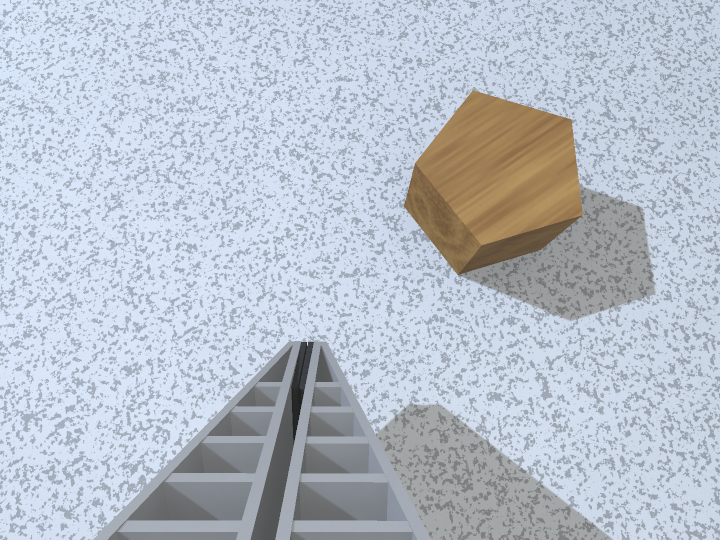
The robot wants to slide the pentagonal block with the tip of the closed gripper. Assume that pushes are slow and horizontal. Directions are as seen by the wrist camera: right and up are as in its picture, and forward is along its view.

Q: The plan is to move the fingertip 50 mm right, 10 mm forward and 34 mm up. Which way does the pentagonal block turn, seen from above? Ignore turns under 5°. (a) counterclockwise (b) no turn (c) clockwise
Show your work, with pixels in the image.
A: The push goes from [308, 370] to [515, 223].
In the image, it goes mostly right.
The center of mass is at [489, 188]. Projected to the push's height, it's at [498, 173].
The push's line passes below the center of mass.
Pushing right, below the center of mass, turns it counterclockwise.
Answer: a

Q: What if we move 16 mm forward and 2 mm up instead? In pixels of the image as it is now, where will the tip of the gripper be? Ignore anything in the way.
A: [315, 351]

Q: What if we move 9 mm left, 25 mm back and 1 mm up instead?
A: [239, 392]

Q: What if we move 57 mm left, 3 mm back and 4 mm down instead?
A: [44, 390]

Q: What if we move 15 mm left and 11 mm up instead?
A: [242, 319]
